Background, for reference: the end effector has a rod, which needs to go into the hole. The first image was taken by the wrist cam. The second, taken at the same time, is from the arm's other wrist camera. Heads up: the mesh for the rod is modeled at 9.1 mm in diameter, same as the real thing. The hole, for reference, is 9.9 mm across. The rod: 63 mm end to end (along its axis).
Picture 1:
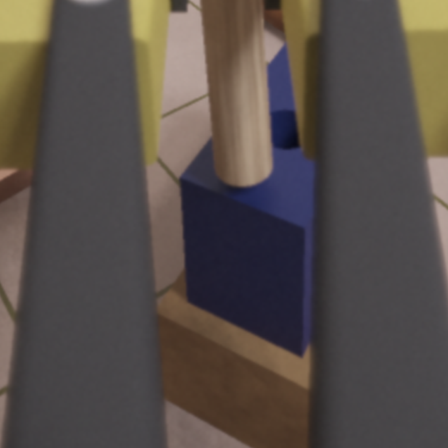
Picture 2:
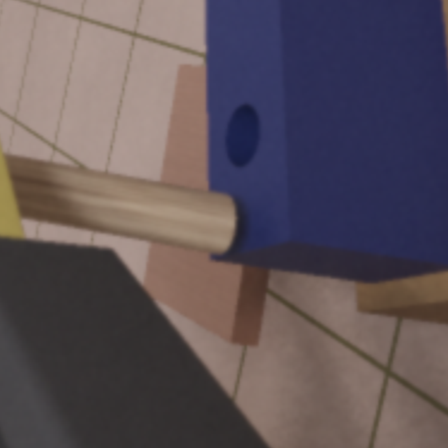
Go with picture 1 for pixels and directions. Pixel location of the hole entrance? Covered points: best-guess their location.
(285, 129)
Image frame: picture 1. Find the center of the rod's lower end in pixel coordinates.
(243, 165)
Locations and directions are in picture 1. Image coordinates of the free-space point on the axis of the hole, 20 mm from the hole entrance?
(286, 32)
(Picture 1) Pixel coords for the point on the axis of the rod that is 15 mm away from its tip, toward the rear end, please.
(237, 83)
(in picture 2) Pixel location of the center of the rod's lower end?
(221, 224)
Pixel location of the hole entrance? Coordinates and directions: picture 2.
(242, 135)
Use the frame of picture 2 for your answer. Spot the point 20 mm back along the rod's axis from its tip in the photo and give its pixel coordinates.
(93, 200)
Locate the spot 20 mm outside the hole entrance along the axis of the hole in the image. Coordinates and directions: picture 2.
(122, 115)
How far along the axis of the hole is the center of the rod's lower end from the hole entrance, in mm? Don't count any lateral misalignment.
3 mm
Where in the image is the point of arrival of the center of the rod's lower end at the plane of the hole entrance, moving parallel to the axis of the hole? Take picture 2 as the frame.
(241, 227)
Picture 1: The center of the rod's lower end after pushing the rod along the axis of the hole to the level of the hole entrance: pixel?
(243, 182)
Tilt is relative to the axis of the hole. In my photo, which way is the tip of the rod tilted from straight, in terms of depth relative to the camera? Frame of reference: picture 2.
Toward the camera
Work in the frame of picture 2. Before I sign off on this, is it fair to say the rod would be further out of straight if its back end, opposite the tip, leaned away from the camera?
Yes
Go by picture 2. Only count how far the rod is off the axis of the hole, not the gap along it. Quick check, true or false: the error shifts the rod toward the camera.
True
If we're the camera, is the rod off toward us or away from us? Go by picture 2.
toward us
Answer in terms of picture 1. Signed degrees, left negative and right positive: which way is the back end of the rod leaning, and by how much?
-3°
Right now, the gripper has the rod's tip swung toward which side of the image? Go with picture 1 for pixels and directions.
Right
